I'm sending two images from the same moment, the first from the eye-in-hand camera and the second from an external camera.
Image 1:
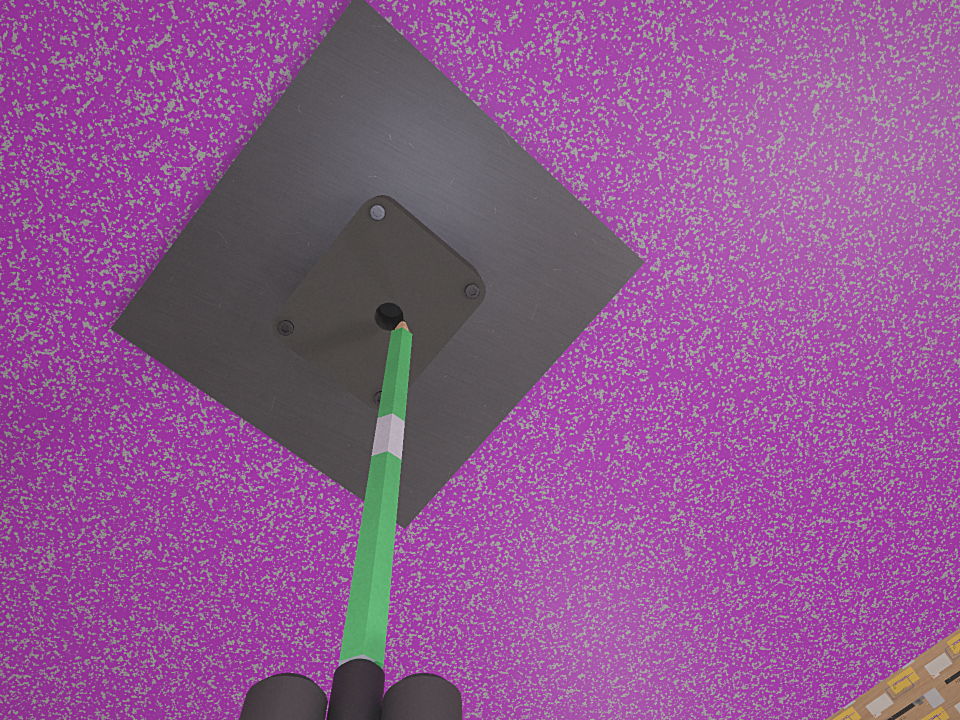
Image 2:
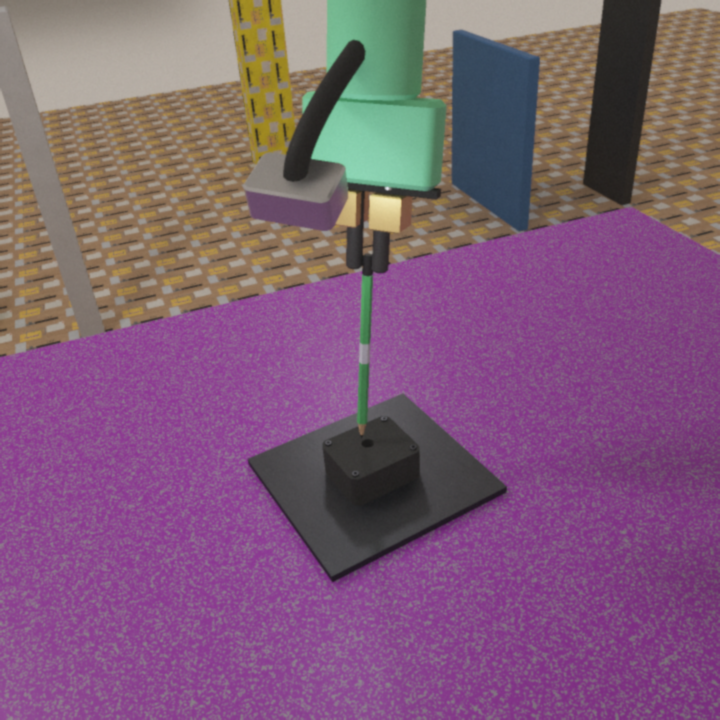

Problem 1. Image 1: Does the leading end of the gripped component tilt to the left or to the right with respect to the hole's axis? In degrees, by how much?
2° right
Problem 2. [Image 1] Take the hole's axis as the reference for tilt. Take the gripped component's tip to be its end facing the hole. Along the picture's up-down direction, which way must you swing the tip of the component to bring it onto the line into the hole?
Downward
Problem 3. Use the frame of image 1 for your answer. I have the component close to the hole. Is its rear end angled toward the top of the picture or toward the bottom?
Bottom
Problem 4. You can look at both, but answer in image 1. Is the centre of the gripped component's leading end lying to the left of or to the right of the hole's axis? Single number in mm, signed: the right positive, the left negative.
5.1
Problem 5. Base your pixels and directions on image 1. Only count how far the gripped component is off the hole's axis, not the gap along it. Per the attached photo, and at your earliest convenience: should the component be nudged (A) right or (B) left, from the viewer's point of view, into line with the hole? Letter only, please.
B
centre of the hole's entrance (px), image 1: (388, 316)
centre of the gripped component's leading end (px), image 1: (403, 320)
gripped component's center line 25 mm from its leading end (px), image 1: (399, 353)
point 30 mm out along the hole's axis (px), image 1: (384, 338)
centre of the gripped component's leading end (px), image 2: (361, 438)
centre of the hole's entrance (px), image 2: (367, 443)
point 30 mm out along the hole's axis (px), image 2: (365, 413)
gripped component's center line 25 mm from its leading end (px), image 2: (362, 410)
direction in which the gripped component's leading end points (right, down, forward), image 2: [-0.03, 0.91, 0.41]
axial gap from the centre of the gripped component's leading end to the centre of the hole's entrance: 3.7 mm
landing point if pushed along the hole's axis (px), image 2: (361, 441)
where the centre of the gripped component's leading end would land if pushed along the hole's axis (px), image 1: (403, 318)
